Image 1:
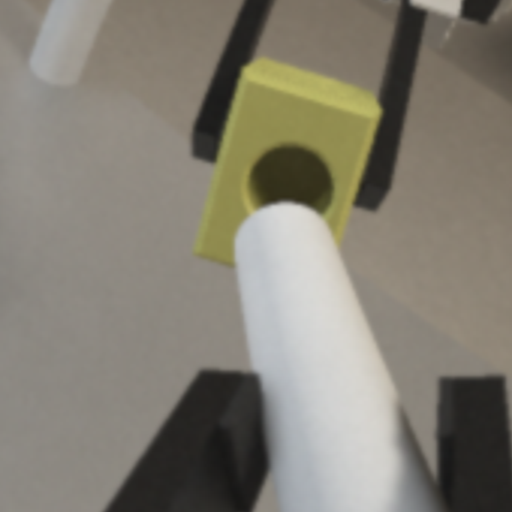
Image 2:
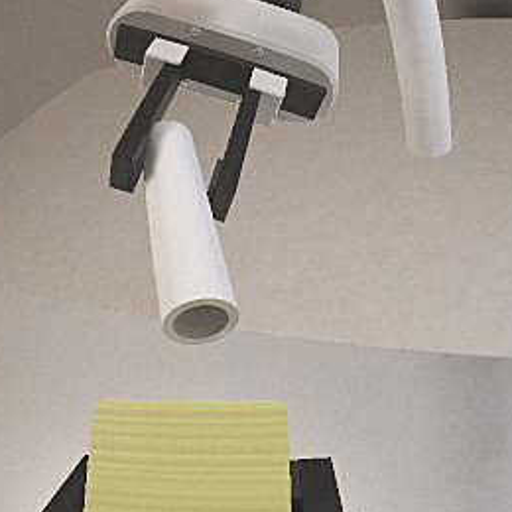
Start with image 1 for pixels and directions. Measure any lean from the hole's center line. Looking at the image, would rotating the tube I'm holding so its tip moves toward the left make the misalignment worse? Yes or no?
Yes
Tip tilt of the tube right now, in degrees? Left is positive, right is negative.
+13.0°
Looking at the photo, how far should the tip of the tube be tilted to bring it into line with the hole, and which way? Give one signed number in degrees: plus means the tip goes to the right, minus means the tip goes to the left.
13.0°
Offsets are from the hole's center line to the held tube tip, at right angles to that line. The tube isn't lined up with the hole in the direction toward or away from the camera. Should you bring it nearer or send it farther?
Nearer
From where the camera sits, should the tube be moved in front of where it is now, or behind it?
in front
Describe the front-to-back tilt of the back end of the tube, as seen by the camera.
Leaning away from the camera
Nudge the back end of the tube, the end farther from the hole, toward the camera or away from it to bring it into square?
Toward the camera
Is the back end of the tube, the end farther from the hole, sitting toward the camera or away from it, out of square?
Away from it
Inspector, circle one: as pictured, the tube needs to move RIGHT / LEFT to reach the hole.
Left
